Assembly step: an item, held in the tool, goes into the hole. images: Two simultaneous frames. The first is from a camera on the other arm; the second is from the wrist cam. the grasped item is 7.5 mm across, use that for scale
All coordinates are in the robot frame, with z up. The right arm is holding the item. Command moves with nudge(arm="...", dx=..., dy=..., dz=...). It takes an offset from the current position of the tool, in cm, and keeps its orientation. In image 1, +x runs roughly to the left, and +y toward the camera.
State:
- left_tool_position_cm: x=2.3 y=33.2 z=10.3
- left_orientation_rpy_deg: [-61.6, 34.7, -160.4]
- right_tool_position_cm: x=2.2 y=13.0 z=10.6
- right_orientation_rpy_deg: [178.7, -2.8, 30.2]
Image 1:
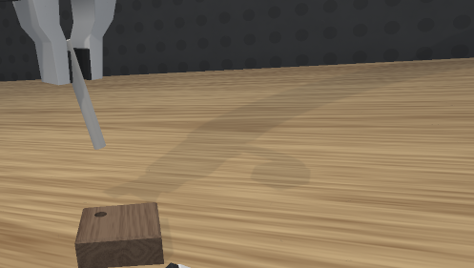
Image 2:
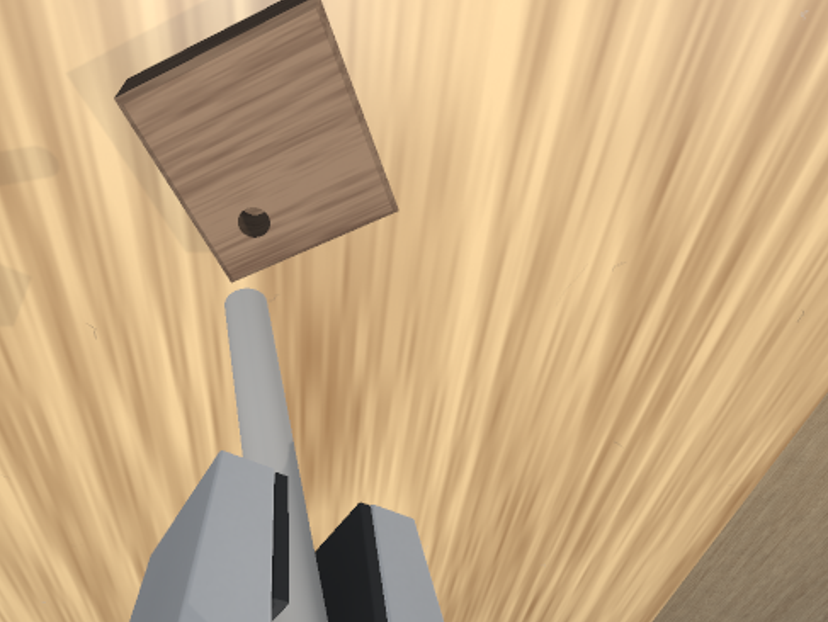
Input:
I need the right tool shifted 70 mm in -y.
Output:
nudge(arm="right", dx=0.0, dy=-7.0, dz=0.0)
